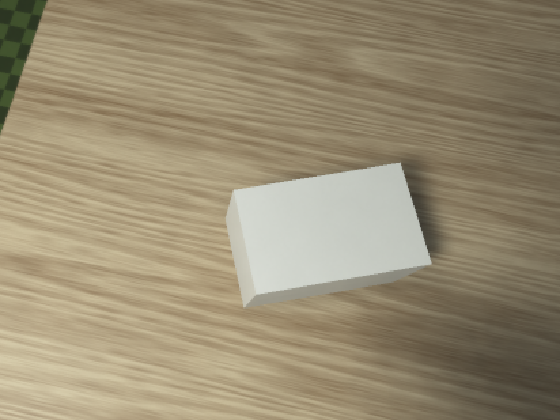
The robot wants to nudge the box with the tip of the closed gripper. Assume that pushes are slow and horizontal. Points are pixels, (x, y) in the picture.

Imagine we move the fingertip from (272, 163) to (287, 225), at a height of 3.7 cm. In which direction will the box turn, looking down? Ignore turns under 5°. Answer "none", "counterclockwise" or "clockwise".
counterclockwise

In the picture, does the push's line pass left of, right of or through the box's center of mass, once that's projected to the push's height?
Left of it

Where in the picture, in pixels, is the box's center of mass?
(318, 239)

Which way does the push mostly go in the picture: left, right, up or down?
down
